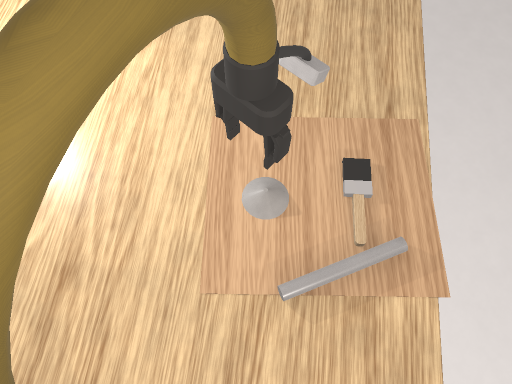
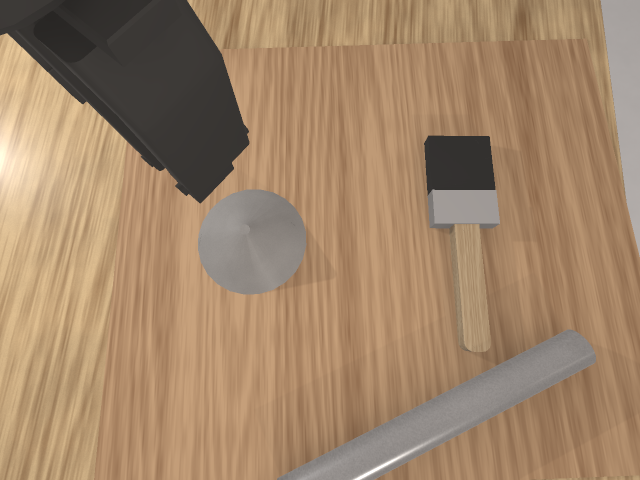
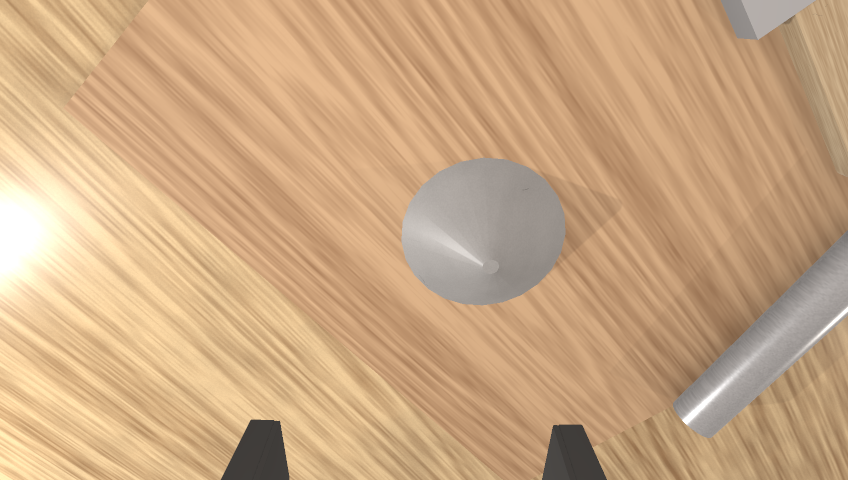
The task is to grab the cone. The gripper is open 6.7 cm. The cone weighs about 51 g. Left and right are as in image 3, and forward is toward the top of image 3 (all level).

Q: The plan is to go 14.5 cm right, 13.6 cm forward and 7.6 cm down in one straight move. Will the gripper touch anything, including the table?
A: No.
